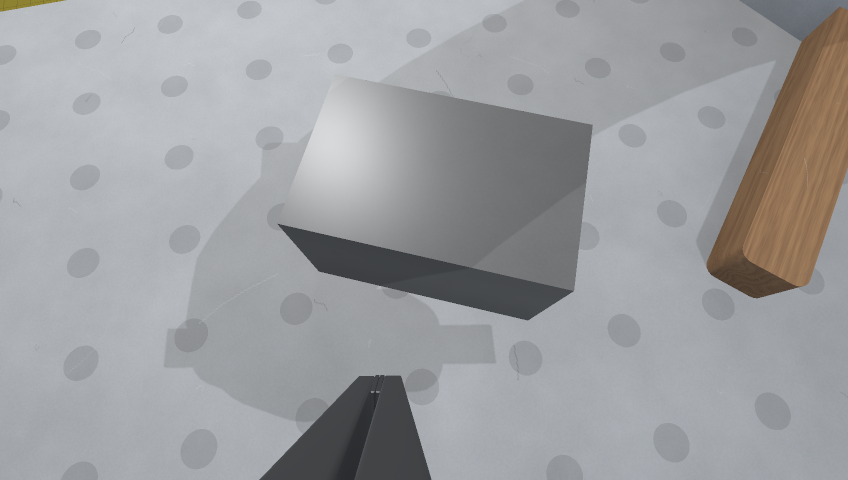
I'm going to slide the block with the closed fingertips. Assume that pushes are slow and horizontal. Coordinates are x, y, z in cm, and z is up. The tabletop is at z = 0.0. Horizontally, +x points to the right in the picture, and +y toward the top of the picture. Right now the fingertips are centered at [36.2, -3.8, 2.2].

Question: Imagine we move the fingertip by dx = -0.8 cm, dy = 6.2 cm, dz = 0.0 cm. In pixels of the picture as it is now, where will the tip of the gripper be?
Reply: [366, 239]

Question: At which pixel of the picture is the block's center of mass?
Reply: [439, 207]

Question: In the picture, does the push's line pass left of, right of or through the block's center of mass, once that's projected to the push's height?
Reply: Left of it

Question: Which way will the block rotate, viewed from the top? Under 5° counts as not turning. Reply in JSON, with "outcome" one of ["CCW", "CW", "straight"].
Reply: {"outcome": "CW"}

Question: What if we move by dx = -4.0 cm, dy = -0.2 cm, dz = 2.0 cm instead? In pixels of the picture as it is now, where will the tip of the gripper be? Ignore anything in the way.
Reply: [254, 398]

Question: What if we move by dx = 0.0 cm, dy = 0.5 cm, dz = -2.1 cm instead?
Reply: [385, 380]
